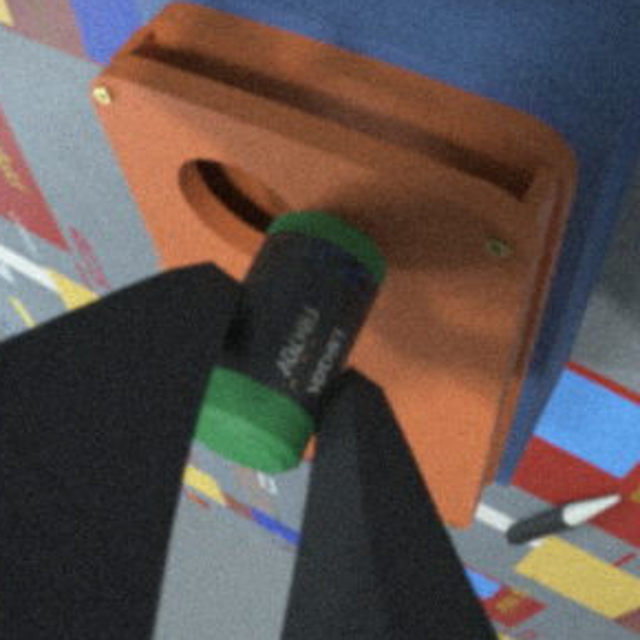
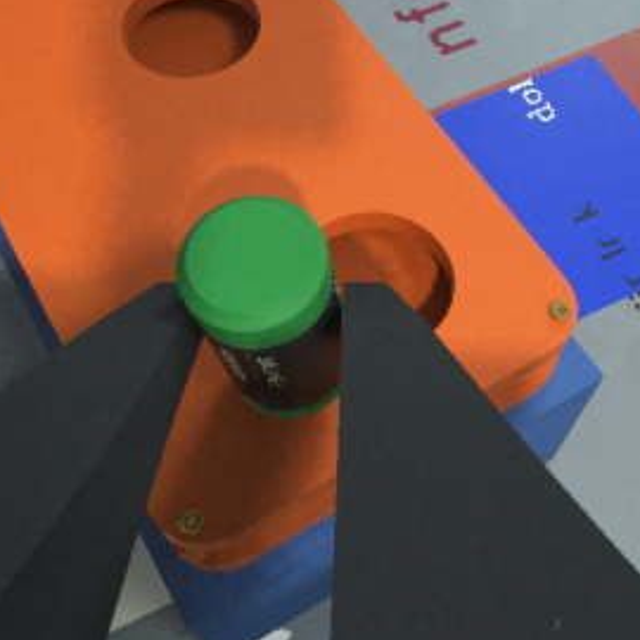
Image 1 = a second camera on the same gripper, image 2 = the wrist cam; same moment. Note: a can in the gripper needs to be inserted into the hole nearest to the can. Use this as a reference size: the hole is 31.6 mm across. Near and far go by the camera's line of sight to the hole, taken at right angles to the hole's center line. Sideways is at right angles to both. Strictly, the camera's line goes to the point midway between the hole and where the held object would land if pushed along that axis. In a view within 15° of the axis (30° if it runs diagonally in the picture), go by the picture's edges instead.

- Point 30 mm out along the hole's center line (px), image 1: [157, 338]
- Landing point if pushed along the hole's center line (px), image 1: [340, 231]
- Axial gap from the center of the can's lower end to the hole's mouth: 2.6 mm

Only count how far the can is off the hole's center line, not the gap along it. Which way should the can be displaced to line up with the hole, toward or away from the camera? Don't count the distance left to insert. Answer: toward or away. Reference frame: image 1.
away

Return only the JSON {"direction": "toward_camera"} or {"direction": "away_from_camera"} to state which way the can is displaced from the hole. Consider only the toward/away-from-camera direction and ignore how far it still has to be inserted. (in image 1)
{"direction": "toward_camera"}
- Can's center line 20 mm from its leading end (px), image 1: [285, 337]
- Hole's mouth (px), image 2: [372, 280]
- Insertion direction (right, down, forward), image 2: [0.00, 0.45, 0.89]
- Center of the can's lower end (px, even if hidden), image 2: [294, 364]
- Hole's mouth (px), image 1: [244, 216]

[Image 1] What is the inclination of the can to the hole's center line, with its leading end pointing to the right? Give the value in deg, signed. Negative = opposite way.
-6

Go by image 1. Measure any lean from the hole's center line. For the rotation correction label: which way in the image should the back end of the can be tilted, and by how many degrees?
Left, 6°
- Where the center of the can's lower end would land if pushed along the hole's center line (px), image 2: [295, 370]
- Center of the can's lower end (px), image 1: [333, 242]

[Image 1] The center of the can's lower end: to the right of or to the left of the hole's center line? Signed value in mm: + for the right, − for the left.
16.2

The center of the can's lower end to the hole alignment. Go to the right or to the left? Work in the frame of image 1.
Left

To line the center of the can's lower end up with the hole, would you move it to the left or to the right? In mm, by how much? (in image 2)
15.1 mm right

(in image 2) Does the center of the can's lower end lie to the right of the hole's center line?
No
